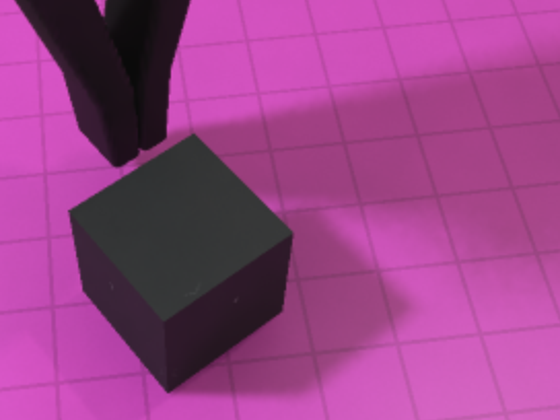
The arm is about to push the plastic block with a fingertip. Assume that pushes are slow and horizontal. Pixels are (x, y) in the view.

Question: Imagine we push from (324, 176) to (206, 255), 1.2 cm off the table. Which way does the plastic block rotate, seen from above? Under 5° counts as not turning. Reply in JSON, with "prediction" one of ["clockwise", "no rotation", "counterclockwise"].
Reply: {"prediction": "no rotation"}
